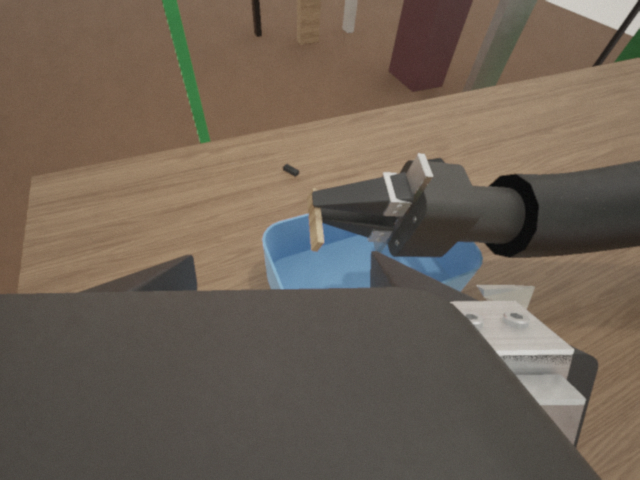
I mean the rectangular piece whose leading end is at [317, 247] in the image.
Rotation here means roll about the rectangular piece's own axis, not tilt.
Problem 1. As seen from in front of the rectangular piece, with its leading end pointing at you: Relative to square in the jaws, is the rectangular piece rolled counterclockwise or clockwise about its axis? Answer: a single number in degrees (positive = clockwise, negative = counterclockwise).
12

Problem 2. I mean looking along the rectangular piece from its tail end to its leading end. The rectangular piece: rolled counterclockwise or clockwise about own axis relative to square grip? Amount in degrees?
12° counterclockwise

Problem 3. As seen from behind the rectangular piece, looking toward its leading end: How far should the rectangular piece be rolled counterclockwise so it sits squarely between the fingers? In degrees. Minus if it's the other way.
-12

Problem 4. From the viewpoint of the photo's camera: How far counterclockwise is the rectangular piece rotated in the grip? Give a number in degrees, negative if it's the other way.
-12
